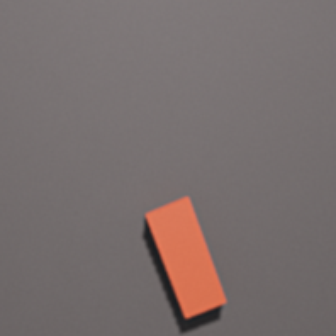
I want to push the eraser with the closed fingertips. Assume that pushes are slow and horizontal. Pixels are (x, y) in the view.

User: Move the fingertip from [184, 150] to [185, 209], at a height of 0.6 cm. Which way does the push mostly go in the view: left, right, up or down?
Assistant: down

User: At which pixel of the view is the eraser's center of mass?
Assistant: [186, 258]

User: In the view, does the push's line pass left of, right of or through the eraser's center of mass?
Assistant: Through it

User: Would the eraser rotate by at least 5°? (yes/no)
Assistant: no
